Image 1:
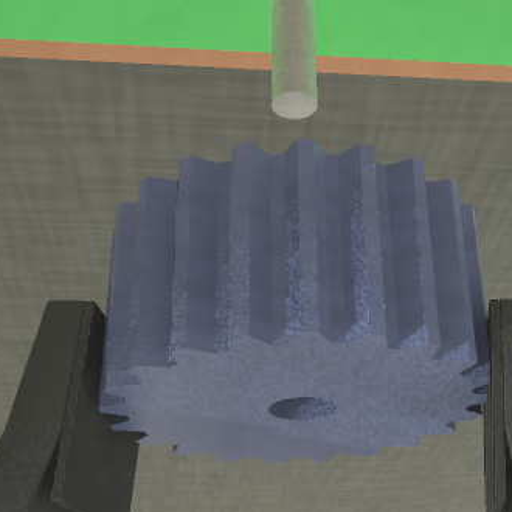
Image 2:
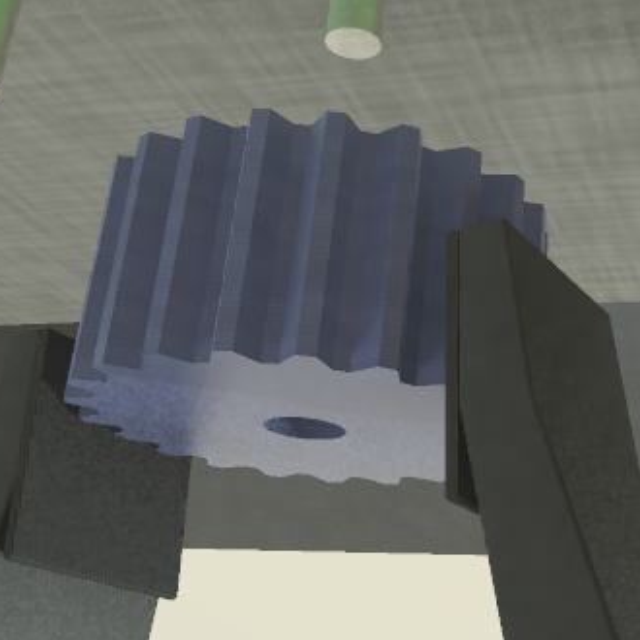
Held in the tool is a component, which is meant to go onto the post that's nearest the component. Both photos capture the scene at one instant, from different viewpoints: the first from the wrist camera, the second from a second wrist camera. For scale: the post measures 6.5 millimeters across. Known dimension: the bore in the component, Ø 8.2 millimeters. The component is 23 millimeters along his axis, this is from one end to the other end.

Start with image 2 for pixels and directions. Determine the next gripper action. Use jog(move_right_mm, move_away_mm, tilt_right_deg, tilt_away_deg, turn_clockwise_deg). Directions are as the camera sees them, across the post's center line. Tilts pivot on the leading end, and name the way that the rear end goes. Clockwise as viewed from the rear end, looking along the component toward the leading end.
jog(0.1, -0.5, 0, 0, 0)
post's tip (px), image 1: x=294, y=105
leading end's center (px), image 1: x=299, y=239
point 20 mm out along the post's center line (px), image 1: x=296, y=229
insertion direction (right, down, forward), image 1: [-0.08, -0.88, 0.47]
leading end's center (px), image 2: x=331, y=218
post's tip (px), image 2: x=353, y=43
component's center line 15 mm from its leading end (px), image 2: x=314, y=352
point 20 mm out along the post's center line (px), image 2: x=333, y=201
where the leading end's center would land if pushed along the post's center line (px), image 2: x=352, y=45
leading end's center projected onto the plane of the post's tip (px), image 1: x=296, y=103
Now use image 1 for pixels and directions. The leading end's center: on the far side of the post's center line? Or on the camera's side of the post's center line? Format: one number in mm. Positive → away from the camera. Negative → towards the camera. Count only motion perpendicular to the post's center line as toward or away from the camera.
-0.4
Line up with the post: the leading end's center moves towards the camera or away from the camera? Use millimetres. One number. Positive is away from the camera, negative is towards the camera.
0.4
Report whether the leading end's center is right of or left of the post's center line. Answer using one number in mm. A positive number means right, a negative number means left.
0.3
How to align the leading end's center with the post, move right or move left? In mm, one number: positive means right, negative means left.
-0.3
